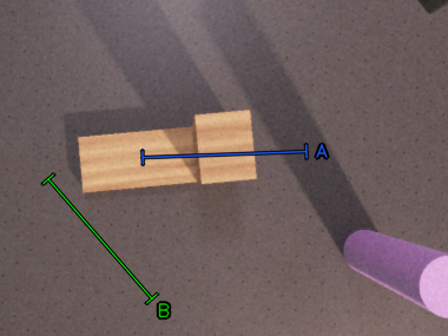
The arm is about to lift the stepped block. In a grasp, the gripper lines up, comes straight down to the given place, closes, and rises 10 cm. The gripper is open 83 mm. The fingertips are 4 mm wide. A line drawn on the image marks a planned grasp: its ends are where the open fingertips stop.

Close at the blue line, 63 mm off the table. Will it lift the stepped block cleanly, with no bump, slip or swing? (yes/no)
yes
